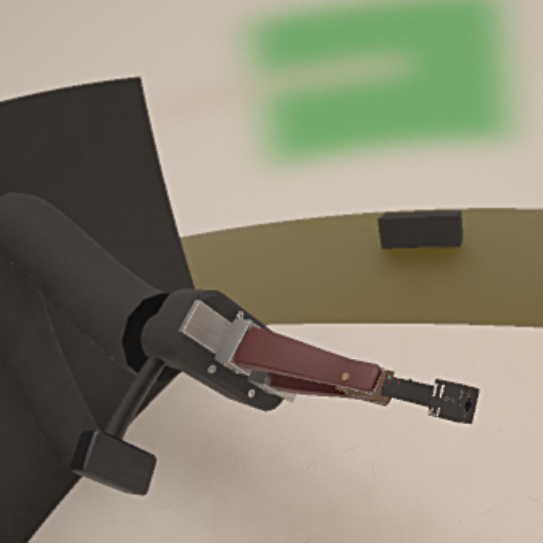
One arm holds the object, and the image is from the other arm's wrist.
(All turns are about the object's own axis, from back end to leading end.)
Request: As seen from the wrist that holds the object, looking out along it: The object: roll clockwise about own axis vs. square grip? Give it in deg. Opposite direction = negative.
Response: 19
